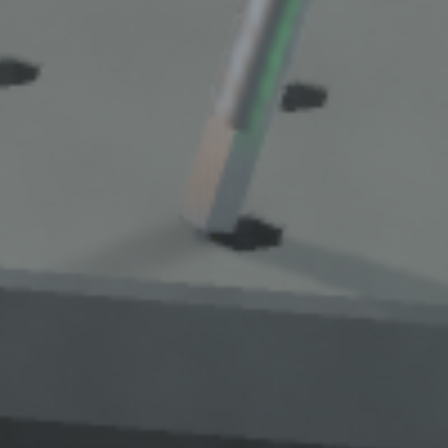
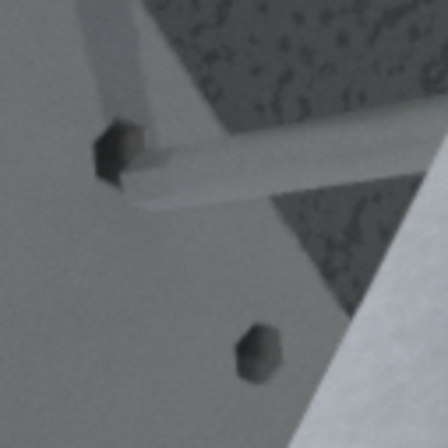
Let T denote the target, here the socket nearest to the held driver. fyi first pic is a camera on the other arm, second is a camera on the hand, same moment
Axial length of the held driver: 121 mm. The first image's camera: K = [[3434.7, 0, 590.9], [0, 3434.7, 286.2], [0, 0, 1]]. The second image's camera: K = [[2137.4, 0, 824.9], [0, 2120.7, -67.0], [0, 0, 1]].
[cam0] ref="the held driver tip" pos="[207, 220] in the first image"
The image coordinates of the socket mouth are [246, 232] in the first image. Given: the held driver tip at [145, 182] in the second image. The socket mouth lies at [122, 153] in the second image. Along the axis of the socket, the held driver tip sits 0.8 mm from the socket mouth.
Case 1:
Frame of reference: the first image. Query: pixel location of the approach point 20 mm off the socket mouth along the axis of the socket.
[249, 16]

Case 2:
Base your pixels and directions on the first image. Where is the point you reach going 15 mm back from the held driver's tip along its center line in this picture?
[256, 64]

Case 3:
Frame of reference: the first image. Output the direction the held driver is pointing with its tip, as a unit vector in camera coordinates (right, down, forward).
[-0.32, 0.86, 0.41]

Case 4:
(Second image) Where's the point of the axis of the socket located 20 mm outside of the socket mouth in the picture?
[270, 168]

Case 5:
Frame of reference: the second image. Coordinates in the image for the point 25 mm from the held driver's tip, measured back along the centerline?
[279, 159]

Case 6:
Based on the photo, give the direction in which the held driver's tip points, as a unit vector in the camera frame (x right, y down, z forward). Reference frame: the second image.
[-0.68, 0.16, 0.72]

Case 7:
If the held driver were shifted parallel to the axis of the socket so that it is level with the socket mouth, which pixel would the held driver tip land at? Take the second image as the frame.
[140, 182]

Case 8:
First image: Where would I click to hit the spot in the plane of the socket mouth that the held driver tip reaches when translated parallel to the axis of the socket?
[206, 228]

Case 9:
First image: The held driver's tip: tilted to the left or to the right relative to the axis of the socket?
left

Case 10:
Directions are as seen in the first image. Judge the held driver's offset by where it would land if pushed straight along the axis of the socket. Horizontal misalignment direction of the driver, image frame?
left

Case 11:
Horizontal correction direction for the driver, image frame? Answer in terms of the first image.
right

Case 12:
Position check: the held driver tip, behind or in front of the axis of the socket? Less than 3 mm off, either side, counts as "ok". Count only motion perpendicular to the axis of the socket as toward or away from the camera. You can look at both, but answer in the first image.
ok

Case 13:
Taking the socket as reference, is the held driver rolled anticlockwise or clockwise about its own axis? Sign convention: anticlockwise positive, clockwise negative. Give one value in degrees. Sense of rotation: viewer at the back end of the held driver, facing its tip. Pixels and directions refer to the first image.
+1.7

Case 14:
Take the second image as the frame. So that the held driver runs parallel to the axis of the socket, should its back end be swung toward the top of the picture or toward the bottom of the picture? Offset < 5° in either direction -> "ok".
down

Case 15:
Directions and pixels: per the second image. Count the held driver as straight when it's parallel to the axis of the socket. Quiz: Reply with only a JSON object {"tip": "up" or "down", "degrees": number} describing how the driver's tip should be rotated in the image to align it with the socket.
{"tip": "up", "degrees": 7.3}
